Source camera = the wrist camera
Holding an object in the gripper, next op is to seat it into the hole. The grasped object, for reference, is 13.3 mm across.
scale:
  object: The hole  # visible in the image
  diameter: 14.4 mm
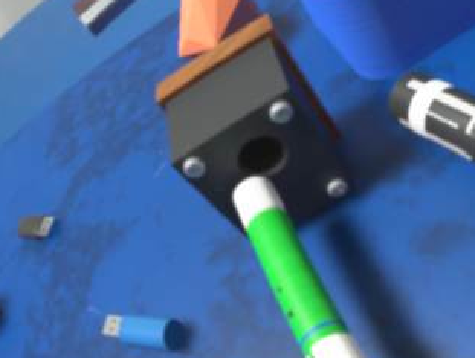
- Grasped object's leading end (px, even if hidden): (252, 191)
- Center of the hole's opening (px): (262, 157)
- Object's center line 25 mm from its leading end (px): (279, 248)
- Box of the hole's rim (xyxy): [240, 138, 284, 175]
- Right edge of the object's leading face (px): (269, 184)
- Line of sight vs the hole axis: 40.8°
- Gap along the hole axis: 3.3 mm
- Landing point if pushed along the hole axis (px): (251, 184)
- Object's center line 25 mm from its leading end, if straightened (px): (269, 249)
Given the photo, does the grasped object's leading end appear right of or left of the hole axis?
Left
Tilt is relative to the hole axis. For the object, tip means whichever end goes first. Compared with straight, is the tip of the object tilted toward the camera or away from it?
The tip is tilted 2.5° toward the camera.
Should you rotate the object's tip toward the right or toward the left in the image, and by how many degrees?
Toward the right, 6.6°
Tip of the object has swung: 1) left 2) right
1
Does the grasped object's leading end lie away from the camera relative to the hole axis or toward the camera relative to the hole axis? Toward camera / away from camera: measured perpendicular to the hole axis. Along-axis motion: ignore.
Away
